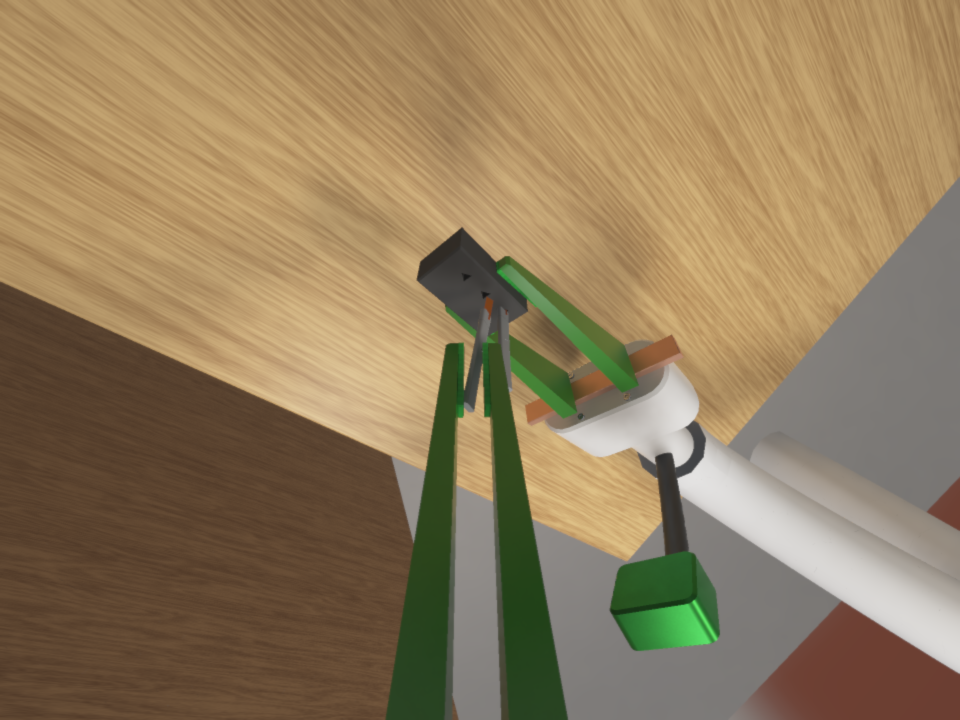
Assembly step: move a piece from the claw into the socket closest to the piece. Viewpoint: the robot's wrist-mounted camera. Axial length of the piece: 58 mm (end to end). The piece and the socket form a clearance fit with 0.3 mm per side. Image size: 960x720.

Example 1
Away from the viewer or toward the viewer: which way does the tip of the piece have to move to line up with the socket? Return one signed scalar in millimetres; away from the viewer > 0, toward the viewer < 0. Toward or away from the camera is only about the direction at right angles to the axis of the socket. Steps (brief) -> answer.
Tip at (488, 299), socket at (484, 294)
Gap along the axis ≈ 7.4 mm
Pushed straight in, it lands at (488, 289)
Its miss has a component of 4.9 px toward the viewer
Scale that way ≈ 1.69 px/mm
Offset = 4.9 / 1.69 = 2.9 mm
So: 2.9

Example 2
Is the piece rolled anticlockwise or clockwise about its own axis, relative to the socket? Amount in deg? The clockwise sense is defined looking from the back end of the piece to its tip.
Hard to tell from this view: somewhere between 43° clockwise and 6° clockwise. A closer look or another angle would help.

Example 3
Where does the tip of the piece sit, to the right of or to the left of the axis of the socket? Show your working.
Tip at (488, 299), socket at (484, 294)
Gap along the axis ≈ 7.4 mm
Pushed straight in, it lands at (488, 289)
Its miss has a component of 3.8 px to the right
Scale that way ≈ 2.1 px/mm
Offset = 3.8 / 2.1 = 1.8 mm
So: right

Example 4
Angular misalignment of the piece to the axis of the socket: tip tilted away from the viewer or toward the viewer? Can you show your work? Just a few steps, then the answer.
If it were straight, the piece would be seen about 38° from end-on
It's seen about 45° from end-on
Its back end leans 45 - 38 = 7° away from the viewer, so its tip points toward the viewer
So: toward

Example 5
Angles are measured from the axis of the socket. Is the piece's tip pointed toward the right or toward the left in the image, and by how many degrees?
Toward the right, 8°

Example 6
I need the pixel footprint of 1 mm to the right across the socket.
2.1

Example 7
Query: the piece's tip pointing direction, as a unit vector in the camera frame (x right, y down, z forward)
[0.15, -0.79, 0.59]

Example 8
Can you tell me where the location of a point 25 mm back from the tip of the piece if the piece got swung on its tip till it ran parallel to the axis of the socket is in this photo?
(488, 337)

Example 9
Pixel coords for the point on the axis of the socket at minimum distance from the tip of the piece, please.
(484, 304)
